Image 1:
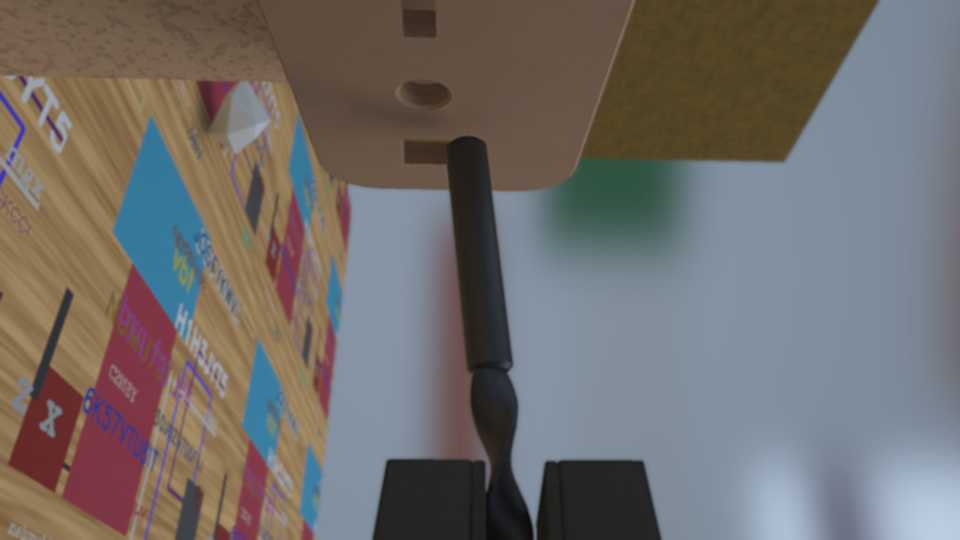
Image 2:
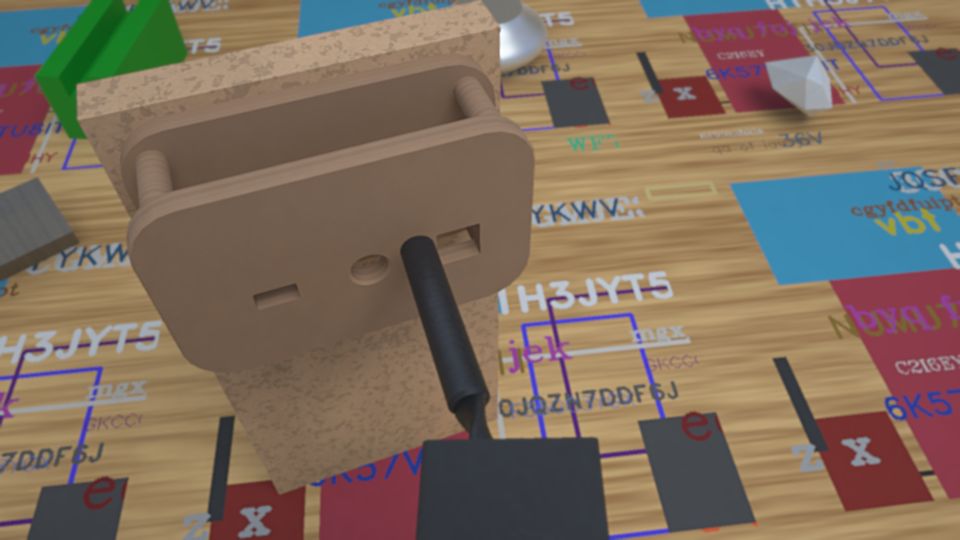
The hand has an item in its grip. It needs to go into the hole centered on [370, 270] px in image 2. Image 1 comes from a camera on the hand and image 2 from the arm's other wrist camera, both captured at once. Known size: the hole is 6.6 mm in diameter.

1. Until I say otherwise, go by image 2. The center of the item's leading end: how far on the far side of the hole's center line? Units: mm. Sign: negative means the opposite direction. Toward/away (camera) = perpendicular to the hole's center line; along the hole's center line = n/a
-4.6
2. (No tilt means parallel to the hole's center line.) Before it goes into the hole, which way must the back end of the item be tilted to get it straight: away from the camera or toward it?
The back end must be tilted 7° away from the camera.
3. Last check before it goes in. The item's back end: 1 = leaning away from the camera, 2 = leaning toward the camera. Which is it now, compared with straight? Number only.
2
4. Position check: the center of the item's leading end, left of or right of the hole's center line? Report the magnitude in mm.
8.7 mm right
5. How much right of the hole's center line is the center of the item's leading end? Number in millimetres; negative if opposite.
8.7
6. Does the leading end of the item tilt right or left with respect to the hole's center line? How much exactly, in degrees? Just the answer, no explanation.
3° right
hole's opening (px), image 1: (423, 95)
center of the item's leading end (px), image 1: (465, 144)
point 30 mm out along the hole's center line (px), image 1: (416, 312)
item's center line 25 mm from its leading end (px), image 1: (483, 309)
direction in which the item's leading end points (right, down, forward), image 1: [-0.10, -0.92, 0.38]
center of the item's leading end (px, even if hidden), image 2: (416, 247)
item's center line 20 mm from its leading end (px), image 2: (446, 333)
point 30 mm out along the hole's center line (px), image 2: (423, 414)
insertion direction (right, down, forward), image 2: [-0.35, -0.71, 0.61]
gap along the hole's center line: 3.0 mm
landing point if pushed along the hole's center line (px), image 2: (411, 234)
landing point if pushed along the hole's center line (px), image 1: (465, 126)
